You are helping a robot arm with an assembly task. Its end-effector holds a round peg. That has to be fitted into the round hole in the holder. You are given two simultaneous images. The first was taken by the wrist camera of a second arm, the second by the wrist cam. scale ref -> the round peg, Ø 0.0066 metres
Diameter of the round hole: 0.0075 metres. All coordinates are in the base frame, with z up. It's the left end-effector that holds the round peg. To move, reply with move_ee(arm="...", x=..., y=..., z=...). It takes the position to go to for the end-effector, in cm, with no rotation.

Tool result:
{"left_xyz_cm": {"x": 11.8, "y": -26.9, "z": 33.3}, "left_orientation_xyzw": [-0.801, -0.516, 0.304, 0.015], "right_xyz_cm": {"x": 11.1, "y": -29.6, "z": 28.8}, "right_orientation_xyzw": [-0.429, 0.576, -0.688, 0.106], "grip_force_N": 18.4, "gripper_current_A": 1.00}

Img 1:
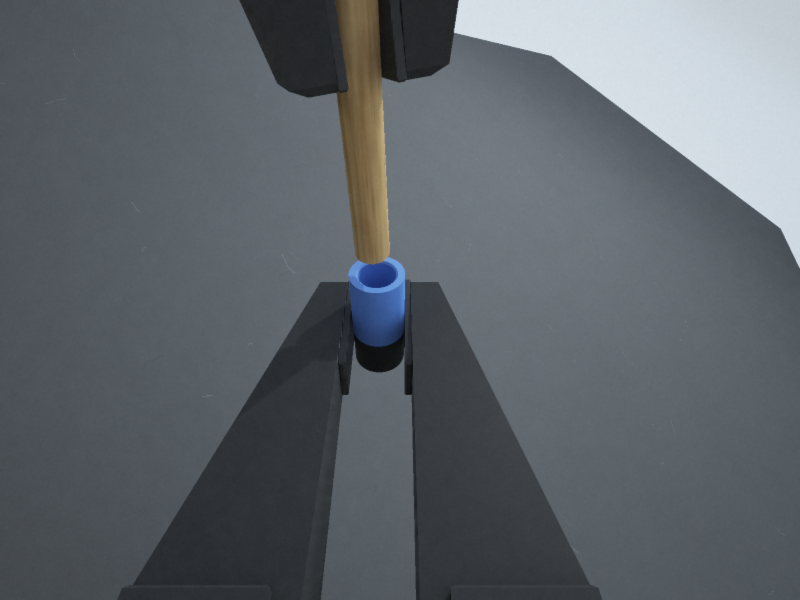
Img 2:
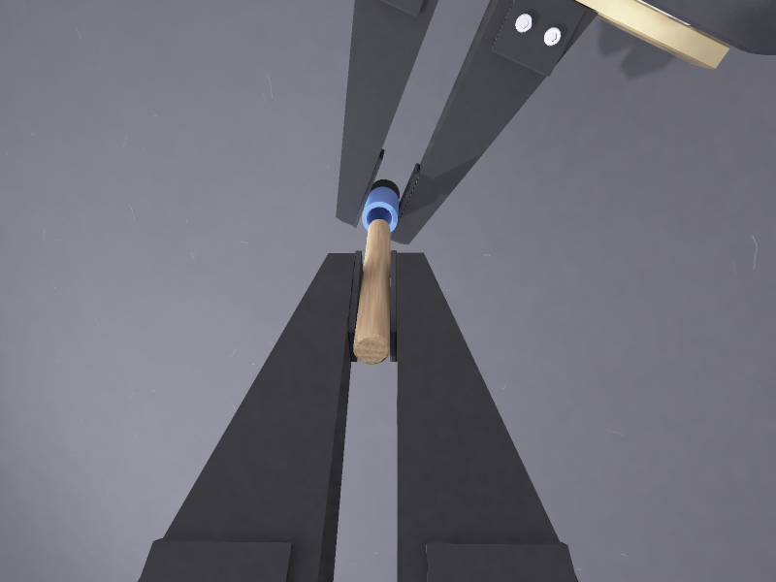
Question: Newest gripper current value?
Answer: 1.00 A
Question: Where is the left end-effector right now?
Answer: {"x": 11.8, "y": -26.9, "z": 33.3}
